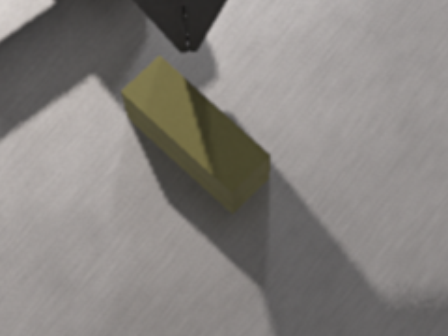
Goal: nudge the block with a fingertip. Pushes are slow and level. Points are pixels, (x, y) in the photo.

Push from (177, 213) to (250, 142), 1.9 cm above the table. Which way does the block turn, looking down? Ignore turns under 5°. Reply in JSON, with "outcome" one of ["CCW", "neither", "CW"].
{"outcome": "CCW"}
